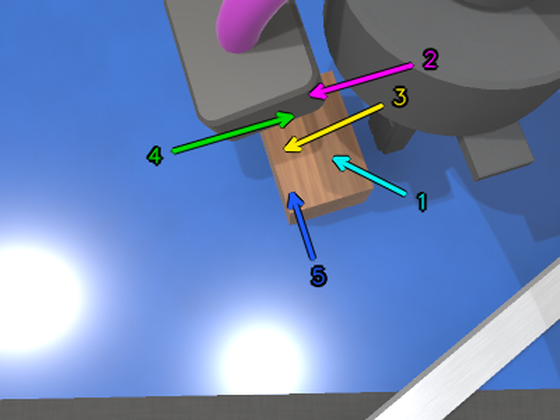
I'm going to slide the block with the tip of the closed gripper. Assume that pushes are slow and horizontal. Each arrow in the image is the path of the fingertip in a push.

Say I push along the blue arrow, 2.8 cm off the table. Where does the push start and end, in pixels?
From (312, 257) to (292, 194)

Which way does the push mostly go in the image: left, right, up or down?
up

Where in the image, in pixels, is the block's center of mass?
(310, 150)

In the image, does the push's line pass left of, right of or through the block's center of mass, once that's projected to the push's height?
Left of it

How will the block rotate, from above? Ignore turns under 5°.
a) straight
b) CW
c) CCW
b
